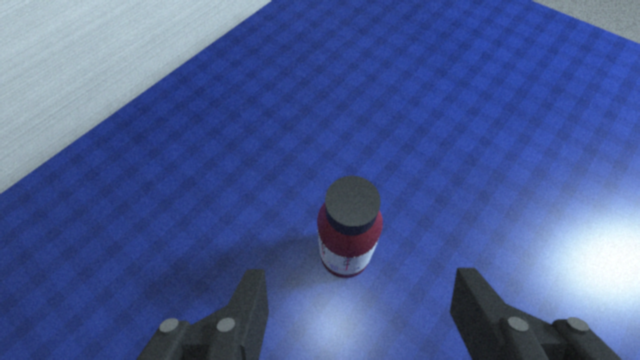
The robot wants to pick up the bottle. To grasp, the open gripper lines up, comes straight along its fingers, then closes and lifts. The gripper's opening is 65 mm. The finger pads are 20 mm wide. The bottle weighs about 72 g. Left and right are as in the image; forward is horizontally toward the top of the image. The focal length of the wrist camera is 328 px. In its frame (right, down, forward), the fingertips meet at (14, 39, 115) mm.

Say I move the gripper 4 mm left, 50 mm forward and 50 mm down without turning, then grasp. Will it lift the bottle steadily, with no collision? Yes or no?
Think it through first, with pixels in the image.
Open fingertips: (280, 212) and (398, 211)
Their height above the table: 82 mm
Way in: clear.
The fingers overlap it by 23 mm from their tips.
Width at the pads: 32 mm
Once gripped, the pads press on it about 20° from head-on.
Weight: about 72 g
Center of mass: (347, 234)
The pads can hold that.
Answer: Yes

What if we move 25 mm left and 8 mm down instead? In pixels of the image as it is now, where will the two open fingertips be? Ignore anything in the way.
(203, 295) and (376, 294)

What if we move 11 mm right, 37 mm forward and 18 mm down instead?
(304, 213) and (448, 212)

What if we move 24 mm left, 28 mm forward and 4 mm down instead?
(214, 223) and (375, 221)
